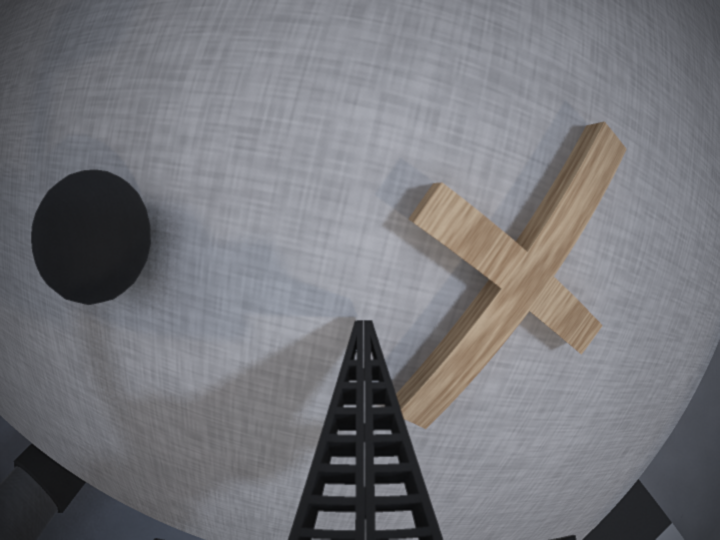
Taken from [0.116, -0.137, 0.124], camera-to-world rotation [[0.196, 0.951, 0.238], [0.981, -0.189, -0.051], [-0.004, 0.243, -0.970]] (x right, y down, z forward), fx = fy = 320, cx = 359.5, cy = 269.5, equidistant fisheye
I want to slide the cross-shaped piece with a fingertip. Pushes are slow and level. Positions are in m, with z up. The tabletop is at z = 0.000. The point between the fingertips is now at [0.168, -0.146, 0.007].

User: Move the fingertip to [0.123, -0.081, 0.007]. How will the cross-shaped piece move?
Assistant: It slides, and turns clockwise by about 30° (seen from above).
